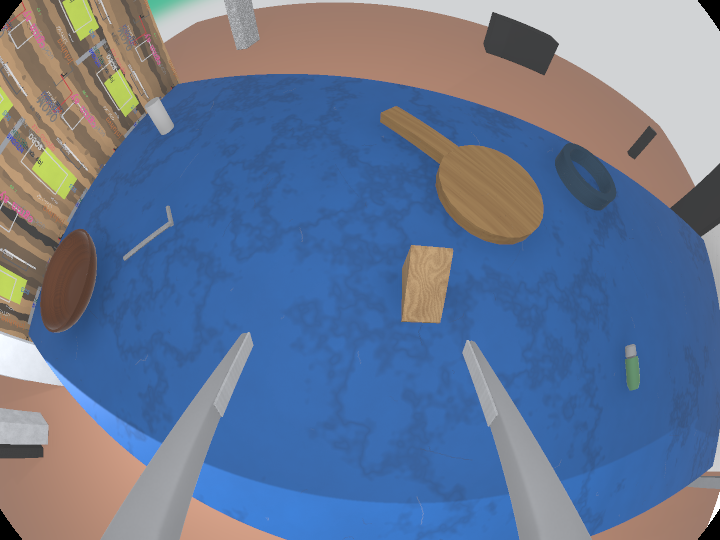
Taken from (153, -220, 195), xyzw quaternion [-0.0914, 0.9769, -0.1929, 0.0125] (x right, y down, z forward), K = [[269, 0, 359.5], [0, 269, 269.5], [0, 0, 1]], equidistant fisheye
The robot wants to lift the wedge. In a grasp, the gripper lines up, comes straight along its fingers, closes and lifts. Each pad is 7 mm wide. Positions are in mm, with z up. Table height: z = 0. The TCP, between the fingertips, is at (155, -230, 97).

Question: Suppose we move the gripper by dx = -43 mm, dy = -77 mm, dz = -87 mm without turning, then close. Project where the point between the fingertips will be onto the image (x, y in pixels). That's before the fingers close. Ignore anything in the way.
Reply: (431, 267)

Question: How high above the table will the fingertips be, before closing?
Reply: 10 mm

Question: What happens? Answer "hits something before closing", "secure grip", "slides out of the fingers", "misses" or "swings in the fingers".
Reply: secure grip
